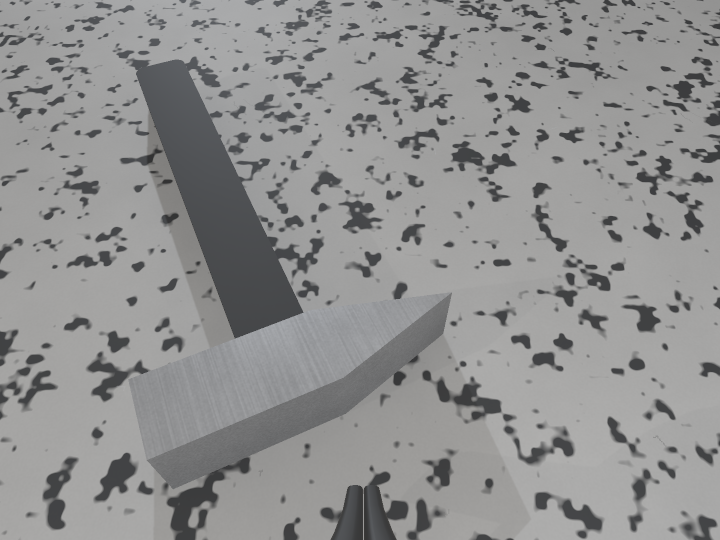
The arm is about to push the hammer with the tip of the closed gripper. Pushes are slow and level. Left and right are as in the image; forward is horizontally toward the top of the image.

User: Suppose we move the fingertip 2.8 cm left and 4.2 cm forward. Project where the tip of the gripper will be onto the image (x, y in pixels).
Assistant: [276, 363]

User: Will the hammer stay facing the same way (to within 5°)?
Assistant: Yes
